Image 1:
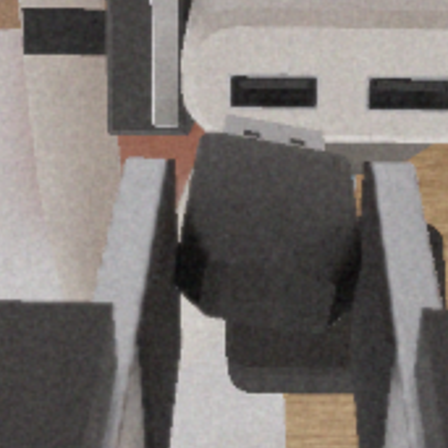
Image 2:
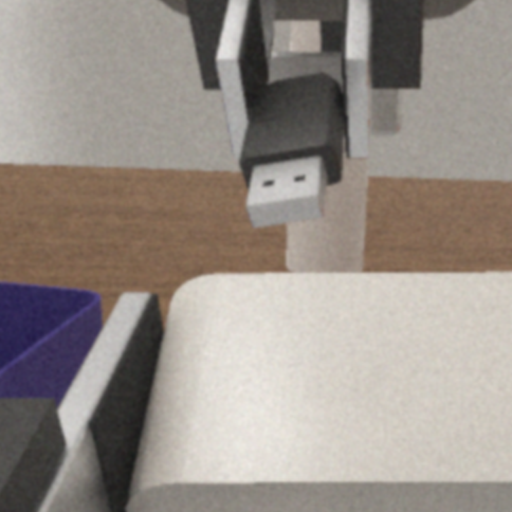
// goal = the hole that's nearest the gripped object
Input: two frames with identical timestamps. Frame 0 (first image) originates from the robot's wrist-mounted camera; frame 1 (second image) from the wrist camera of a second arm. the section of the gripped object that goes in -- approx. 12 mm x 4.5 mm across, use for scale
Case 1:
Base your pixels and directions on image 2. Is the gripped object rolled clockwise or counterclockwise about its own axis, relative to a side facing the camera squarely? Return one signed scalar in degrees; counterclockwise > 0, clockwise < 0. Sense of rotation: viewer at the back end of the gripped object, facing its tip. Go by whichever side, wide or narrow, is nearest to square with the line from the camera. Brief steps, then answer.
Across its tip, its midline runs from (249, 217) to (321, 206)
Square to the camera, that would run from (247, 206) to (321, 218)
So it's rolled about 21° clockwise
Answer: -21

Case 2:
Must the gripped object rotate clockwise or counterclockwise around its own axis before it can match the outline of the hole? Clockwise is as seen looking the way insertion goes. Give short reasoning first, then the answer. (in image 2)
Across its tip, its midline runs from (249, 217) to (321, 206)
Matched to the hole, that would run from (247, 212) to (322, 212)
So it's rolled about 10° clockwise
Answer: counterclockwise

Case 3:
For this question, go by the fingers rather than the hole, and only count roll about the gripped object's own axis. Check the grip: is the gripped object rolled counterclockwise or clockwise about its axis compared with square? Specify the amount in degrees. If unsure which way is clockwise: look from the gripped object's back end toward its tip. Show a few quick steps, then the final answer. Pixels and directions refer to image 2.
Across its tip, its midline runs from (249, 217) to (321, 206)
Square in the fingers, that would run from (247, 212) to (322, 212)
So it's rolled about 10° clockwise
Answer: 10 degrees clockwise

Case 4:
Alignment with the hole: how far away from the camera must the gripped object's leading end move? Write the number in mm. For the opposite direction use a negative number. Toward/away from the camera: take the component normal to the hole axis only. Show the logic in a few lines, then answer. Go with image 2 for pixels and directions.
Image 2: tip at (285, 212), hole at (269, 307)
Image 1: tip at (271, 139), hole at (273, 92)
Let g be the gap along the axis, d the offset away from image 2's camera, and s the offset to the right in image 2
s ≈ 0.7 mm
In image 2 it looks 15.5 mm out along the axis: 0.74 g - 0.67 d = 15.5
In image 1 it looks 5.6 mm out along the axis: 0.4 g - 0.9 d - 0.17 s = 5.6
Solving: g = 25.4 mm, d = 4.9 mm
Answer: -4.9

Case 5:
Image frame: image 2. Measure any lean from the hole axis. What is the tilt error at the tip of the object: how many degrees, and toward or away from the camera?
6° toward the camera

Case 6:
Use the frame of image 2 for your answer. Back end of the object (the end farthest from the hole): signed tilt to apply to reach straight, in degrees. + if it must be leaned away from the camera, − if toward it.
-6°

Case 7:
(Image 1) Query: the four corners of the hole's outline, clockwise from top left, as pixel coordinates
(230, 75), (317, 77), (316, 108), (230, 106)

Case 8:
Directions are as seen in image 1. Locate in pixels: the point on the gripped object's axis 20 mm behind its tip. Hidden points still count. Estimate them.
(269, 203)

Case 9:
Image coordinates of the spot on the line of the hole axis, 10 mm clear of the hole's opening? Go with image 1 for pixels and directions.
(272, 122)

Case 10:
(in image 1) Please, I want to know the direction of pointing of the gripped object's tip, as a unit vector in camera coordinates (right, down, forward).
[0.03, -0.46, 0.89]

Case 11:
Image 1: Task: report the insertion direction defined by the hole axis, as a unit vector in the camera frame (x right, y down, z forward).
[0.03, -0.55, 0.84]

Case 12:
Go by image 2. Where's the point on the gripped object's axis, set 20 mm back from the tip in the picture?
(294, 147)

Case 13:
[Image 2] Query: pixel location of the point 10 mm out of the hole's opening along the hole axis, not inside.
(275, 256)

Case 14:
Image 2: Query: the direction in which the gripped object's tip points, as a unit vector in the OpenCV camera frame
[0.00, 0.71, -0.71]

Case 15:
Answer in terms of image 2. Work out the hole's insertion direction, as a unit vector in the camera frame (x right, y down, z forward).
[0.00, 0.78, -0.63]

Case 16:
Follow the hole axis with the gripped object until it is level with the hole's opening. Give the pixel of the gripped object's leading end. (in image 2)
(271, 329)

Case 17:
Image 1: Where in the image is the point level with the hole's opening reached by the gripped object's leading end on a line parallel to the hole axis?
(272, 60)
